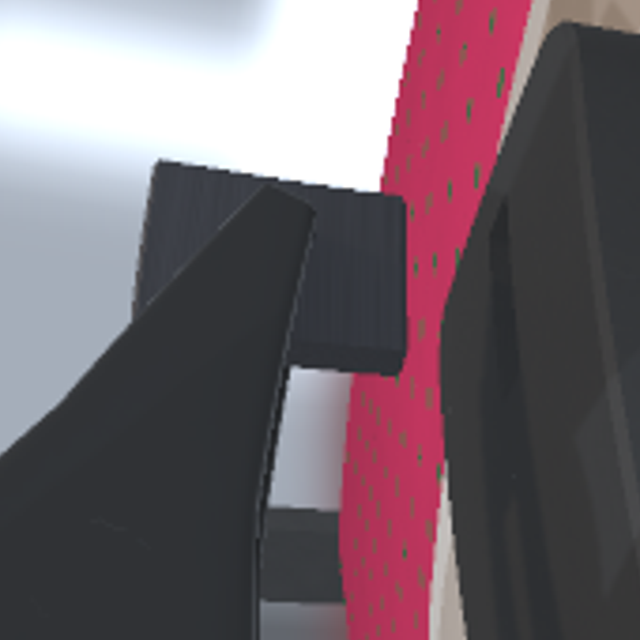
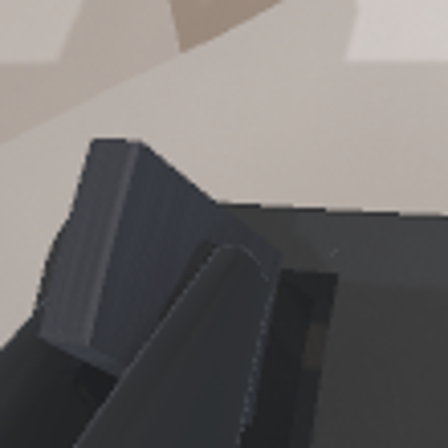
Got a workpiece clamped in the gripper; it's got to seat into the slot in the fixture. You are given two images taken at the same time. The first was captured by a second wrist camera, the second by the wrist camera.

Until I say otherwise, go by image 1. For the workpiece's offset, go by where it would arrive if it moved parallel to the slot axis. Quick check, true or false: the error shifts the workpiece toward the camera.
True
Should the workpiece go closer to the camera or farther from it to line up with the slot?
Farther
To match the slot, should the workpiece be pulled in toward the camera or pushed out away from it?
Pushed out
